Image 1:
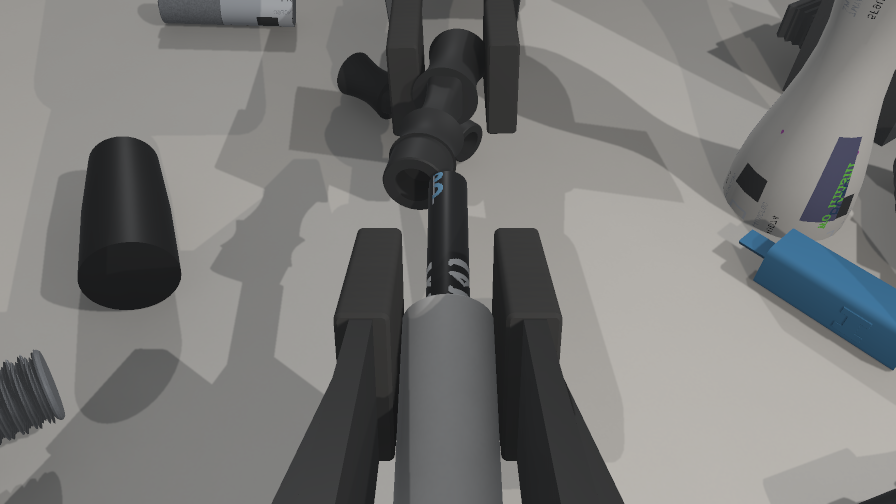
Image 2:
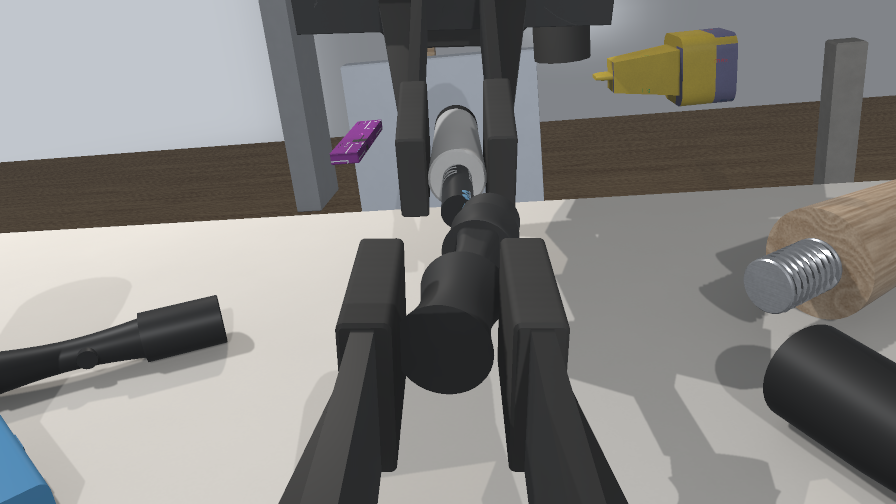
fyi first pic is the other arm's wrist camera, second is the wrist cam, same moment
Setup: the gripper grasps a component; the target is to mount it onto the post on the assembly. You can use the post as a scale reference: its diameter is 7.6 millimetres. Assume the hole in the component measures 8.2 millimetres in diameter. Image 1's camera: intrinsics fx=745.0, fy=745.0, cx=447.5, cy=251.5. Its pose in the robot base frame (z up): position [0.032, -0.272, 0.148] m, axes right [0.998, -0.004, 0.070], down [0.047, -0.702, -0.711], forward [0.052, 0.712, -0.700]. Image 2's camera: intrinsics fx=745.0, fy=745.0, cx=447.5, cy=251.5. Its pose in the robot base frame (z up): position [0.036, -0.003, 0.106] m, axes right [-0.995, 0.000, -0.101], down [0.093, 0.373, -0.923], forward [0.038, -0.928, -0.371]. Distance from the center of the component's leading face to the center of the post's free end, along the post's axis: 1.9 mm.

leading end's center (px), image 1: (414, 185)
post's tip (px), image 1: (448, 185)
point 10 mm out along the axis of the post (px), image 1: (448, 152)
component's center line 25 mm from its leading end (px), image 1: (437, 118)
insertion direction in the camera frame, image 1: [0.00, 0.75, -0.67]
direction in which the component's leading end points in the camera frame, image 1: [-0.18, 0.67, -0.72]
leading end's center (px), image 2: (489, 221)
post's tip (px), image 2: (458, 212)
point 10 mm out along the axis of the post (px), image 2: (458, 224)
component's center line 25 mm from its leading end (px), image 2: (472, 270)
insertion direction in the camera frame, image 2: [0.01, -0.31, 0.95]
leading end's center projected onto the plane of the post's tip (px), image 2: (489, 218)
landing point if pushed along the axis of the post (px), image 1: (413, 191)
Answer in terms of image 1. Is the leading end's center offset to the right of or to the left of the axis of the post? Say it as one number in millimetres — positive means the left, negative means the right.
6.8
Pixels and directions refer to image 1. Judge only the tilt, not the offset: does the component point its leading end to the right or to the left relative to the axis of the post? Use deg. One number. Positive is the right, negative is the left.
-11
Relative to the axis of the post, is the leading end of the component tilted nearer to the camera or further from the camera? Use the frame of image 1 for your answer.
nearer
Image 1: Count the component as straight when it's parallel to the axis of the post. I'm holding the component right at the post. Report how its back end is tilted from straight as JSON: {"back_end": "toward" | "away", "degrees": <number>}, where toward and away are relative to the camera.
{"back_end": "away", "degrees": 5}
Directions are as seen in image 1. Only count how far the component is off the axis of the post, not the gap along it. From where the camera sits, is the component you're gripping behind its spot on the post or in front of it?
Behind
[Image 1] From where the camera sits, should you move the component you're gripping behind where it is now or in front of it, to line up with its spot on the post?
In front
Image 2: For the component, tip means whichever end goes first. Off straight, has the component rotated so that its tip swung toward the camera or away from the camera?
Toward the camera
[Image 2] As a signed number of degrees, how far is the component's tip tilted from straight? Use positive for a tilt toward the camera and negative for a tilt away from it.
+5°
